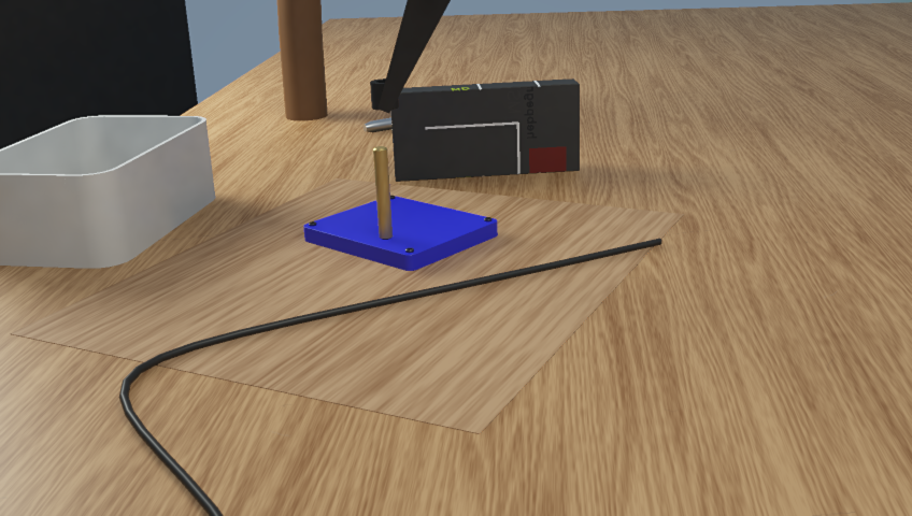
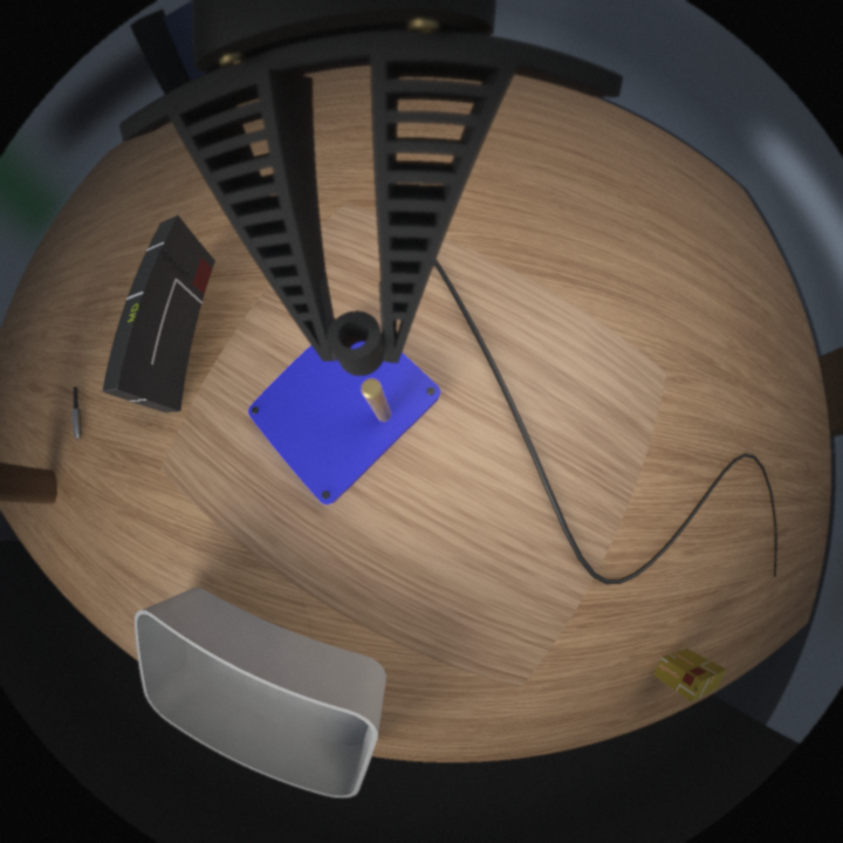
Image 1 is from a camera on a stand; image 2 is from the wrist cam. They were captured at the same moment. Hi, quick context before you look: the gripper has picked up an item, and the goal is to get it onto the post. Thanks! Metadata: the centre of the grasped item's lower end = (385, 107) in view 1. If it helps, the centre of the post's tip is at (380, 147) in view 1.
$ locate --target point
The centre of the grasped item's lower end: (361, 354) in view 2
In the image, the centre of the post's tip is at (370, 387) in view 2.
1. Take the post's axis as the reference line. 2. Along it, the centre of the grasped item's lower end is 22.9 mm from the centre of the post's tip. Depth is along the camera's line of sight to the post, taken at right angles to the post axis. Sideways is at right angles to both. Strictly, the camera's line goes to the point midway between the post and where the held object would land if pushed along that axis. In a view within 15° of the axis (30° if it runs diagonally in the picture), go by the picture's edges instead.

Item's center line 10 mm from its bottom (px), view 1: (384, 90)
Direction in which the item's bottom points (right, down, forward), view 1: [0.04, 0.94, 0.34]
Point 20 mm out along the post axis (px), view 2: (362, 370)
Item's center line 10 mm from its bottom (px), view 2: (356, 341)
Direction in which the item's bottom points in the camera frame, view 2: [-0.02, 0.18, 0.98]
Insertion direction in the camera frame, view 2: [-0.02, 0.18, 0.98]
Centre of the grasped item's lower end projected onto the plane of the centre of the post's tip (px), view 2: (371, 376)
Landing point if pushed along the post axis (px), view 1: (387, 147)

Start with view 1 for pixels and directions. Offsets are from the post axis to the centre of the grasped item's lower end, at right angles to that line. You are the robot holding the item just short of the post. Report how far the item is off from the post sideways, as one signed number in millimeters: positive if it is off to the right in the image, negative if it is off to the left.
+4.5 mm
